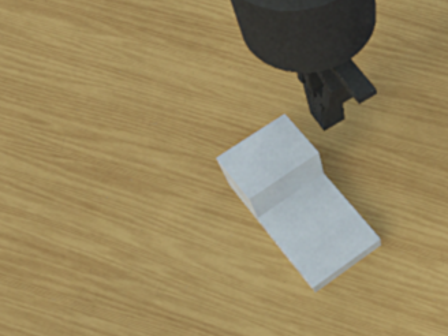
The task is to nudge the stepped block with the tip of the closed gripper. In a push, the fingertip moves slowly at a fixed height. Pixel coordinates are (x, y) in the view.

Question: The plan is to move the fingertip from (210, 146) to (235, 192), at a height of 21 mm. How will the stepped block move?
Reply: It slides, and turns counterclockwise by about 25° (seen from above).
